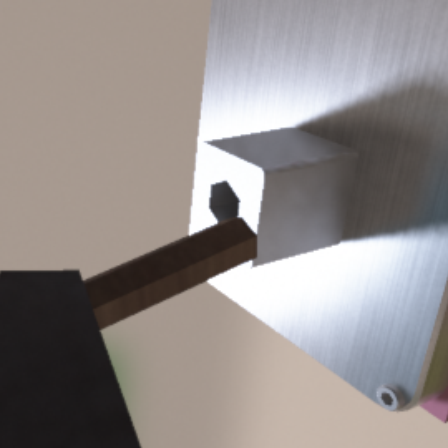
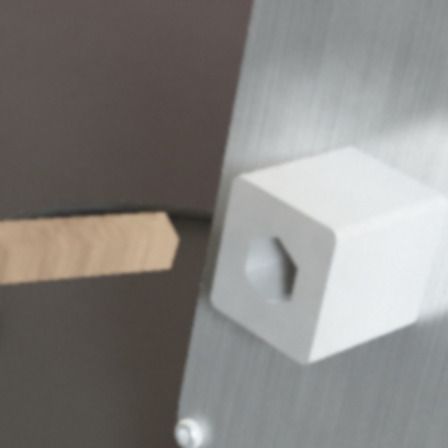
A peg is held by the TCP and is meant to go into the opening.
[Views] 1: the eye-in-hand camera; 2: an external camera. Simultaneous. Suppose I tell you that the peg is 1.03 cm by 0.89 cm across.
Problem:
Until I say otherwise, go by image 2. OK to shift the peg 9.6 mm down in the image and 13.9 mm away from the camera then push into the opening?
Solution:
No. That move goes the wrong way. Tilt the peg's back end 8° down in the image and 5° away from the camera, pivoting on its tip. Shift the peg 9.6 mm down in the image and 13.9 mm toward the camera. Then push it straight in.
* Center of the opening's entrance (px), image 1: (223, 204)
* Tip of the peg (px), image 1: (243, 237)
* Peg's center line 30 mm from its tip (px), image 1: (119, 292)
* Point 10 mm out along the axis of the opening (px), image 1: (188, 211)
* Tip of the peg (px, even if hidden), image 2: (158, 241)
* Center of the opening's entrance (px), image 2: (270, 270)
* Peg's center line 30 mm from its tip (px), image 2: (13, 252)
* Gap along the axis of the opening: 8.8 mm
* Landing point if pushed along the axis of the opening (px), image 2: (197, 230)
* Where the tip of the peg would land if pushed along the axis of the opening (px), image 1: (276, 228)
